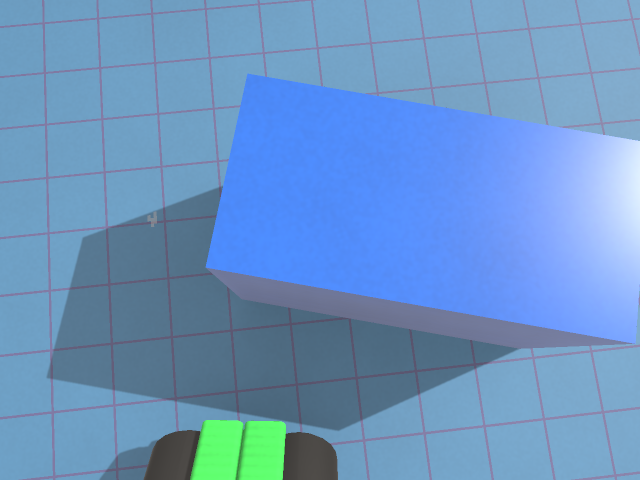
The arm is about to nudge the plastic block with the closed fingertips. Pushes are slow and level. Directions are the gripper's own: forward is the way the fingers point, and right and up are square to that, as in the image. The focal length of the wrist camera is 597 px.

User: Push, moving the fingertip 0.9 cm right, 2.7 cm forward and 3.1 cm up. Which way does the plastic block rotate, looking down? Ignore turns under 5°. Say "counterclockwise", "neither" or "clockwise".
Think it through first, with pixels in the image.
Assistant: The push goes from [246, 460] to [307, 218].
In the image, it goes mostly up.
The center of mass is at [407, 235]. Projected to the push's height, it's at [395, 250].
The push's line passes left of the center of mass.
Pushing up, left of the center of mass, turns it clockwise.
Answer: clockwise
